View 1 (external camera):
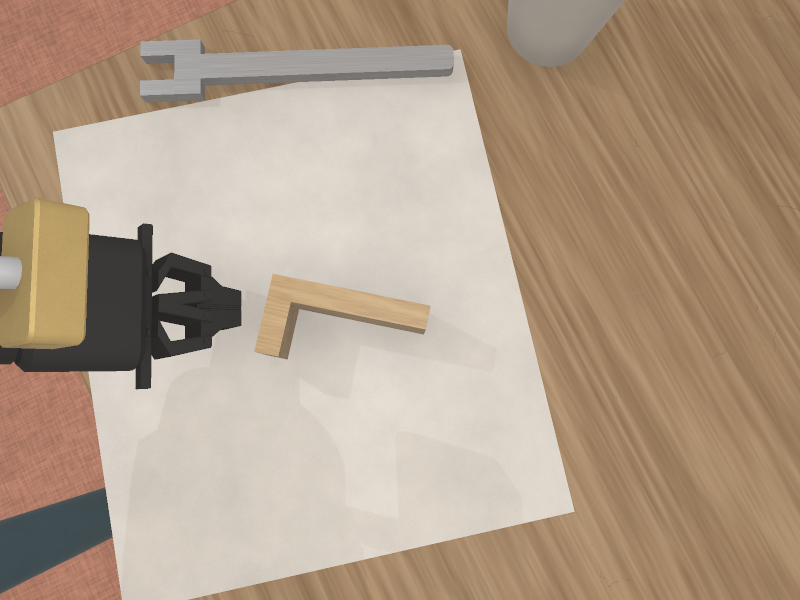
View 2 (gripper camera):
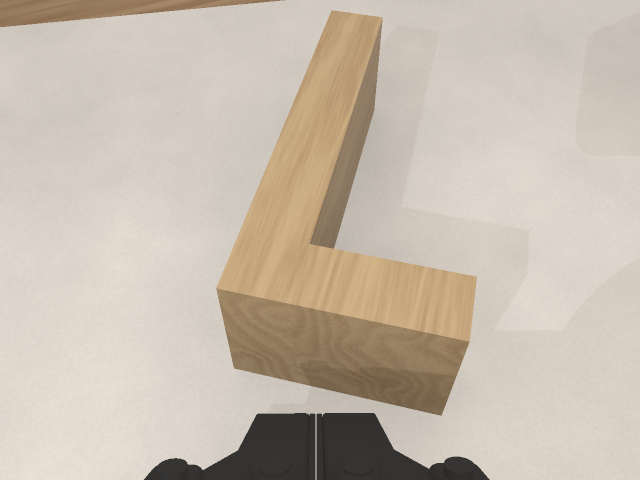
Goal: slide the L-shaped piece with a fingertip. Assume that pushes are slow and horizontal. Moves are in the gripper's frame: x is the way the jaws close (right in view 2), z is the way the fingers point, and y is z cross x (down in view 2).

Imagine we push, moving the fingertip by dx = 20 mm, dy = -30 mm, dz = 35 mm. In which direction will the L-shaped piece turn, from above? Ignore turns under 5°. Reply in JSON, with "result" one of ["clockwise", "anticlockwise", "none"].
{"result": "anticlockwise"}

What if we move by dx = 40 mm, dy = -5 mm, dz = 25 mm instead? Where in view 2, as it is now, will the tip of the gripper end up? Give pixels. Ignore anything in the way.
[494, 388]
